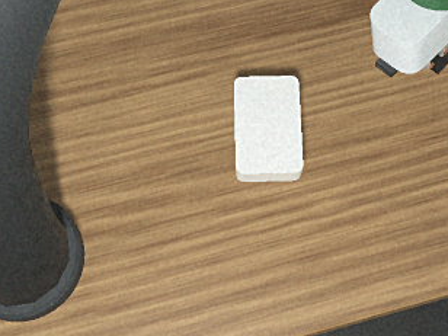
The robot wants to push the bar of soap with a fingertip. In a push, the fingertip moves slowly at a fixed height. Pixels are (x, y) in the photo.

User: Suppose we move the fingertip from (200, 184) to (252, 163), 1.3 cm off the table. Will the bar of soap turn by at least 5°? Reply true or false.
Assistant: true
